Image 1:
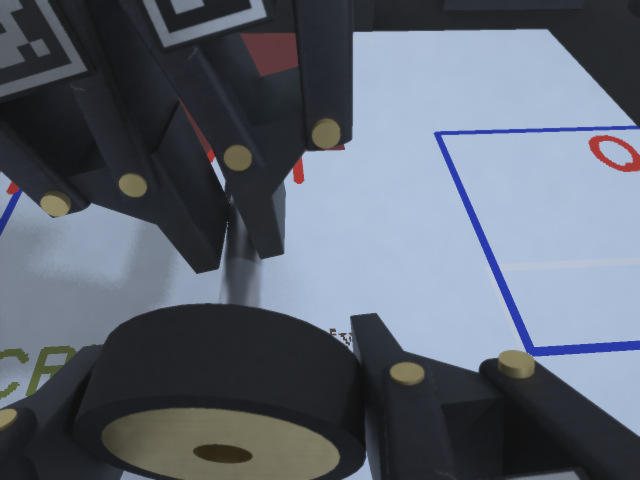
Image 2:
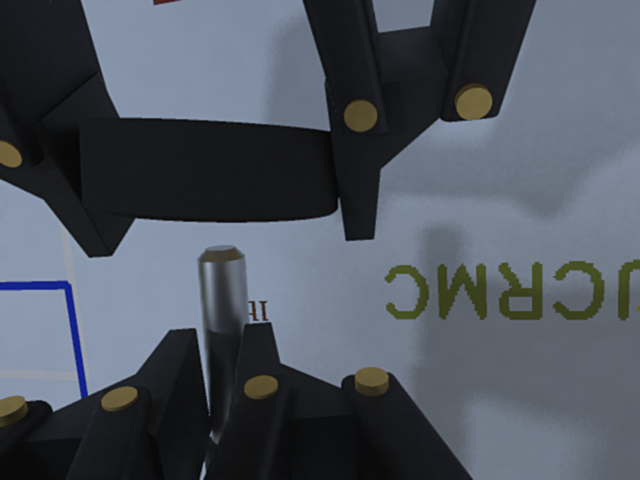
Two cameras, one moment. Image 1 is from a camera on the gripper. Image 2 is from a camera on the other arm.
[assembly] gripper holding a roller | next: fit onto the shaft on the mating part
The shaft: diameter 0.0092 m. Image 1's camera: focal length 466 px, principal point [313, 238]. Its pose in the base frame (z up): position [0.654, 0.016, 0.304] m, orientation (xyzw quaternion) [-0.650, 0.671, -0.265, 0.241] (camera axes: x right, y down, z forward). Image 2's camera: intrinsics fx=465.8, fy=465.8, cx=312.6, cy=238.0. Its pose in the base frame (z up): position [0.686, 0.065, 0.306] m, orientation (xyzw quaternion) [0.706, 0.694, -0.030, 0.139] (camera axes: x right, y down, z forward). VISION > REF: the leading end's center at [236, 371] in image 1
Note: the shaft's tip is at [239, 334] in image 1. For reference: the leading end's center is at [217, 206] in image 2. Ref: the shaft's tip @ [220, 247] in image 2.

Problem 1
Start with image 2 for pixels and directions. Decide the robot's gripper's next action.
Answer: Tilt the roller's back end 4.7 degrees left, pivoting on its leading end. Then slide it straight on.
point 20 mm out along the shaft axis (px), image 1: [230, 441]
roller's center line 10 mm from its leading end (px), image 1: [227, 428]
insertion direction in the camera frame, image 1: [-0.04, -0.73, 0.68]
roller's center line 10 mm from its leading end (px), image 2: [217, 152]
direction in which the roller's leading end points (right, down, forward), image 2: [-0.04, 0.99, 0.16]
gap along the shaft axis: 7.8 mm
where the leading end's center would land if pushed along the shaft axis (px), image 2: [220, 247]
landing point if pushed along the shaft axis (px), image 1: [239, 333]
